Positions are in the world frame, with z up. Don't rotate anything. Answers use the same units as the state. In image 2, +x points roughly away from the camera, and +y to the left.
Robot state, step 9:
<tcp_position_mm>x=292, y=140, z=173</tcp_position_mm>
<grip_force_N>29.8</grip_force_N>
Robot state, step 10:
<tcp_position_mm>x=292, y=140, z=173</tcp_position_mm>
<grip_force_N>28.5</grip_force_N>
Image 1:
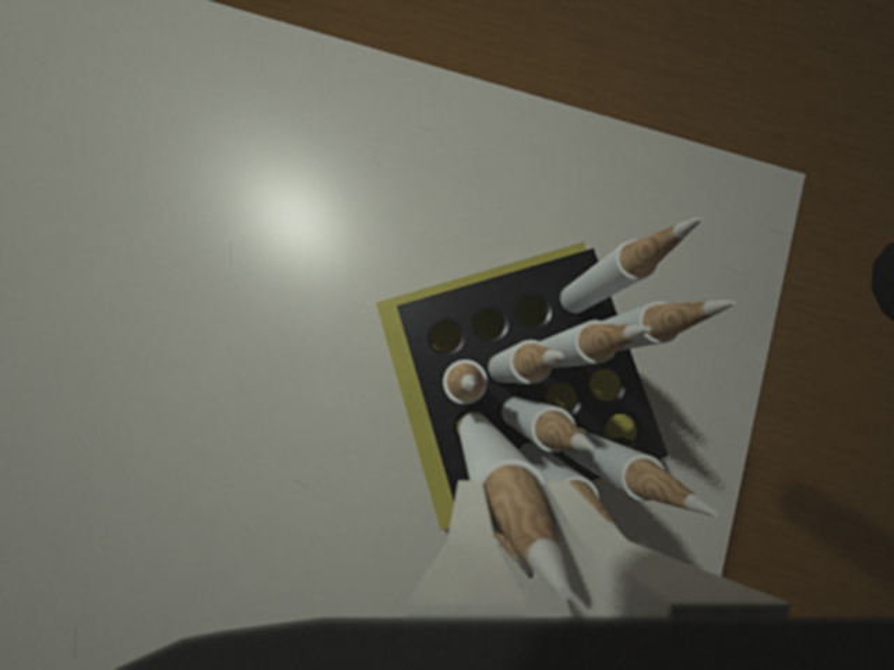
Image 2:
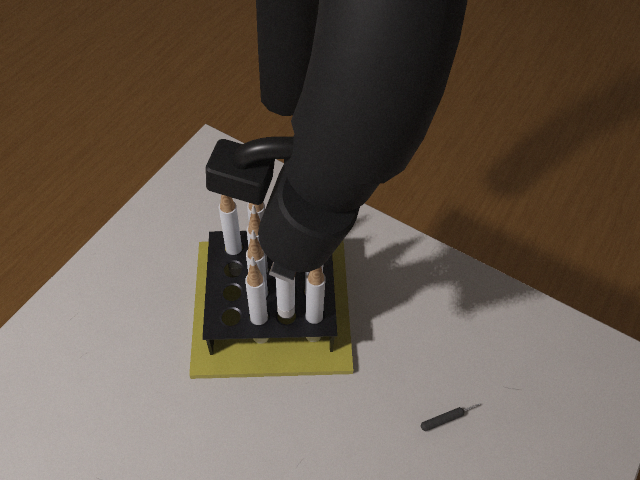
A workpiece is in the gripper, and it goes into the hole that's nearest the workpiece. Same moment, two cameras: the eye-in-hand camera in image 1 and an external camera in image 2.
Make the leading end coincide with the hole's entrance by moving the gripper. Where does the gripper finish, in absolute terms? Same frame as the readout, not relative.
x=292, y=140, z=163
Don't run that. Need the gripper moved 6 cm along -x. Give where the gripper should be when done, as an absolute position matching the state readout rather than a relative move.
x=232, y=140, z=173
